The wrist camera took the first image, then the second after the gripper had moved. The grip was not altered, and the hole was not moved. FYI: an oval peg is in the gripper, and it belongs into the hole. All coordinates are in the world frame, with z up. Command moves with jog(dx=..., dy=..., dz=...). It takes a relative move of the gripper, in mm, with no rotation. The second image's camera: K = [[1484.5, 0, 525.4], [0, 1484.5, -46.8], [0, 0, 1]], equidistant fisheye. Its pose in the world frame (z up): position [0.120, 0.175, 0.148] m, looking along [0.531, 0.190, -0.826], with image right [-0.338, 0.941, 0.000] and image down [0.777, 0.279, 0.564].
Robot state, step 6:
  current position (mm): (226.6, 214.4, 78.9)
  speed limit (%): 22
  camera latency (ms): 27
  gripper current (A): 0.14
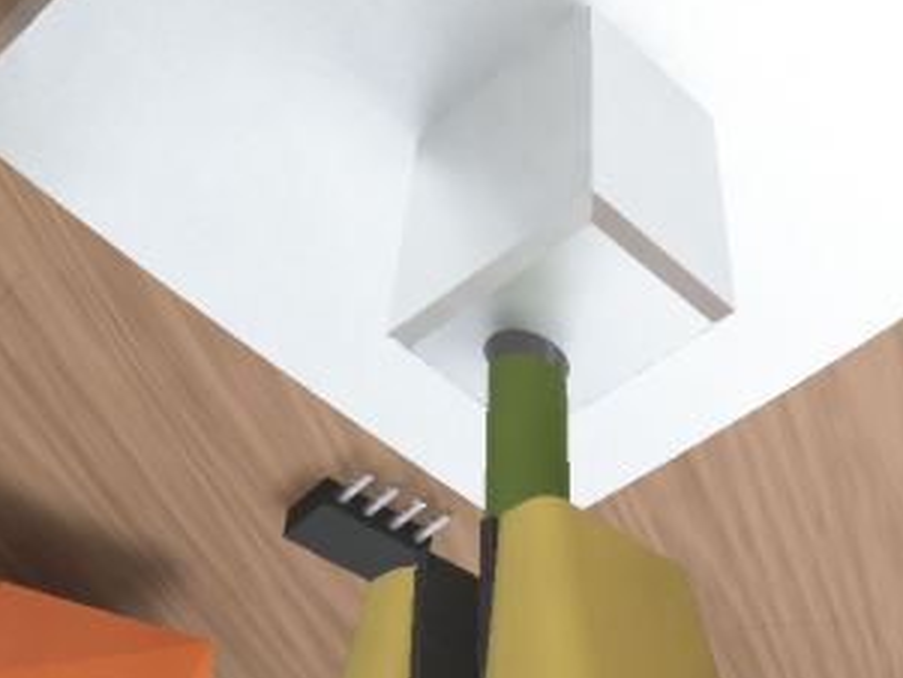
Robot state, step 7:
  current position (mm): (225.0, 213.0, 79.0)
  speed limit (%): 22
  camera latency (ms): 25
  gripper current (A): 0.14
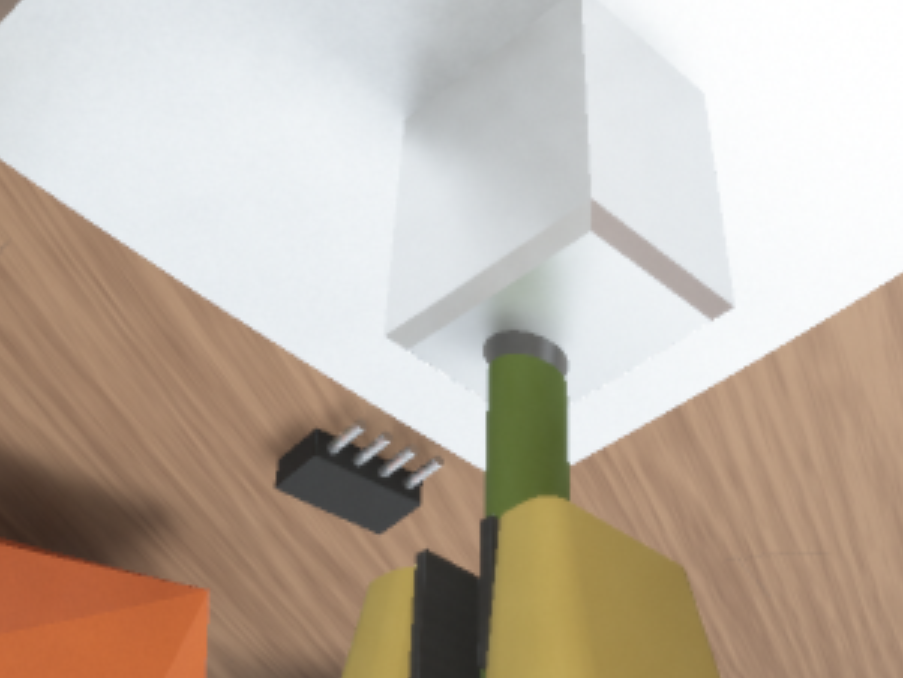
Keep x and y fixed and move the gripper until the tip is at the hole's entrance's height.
jog(dx=0.0, dy=0.0, dz=-2.7)
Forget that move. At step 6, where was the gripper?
(226.6, 214.4, 78.9)
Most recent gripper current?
0.14 A
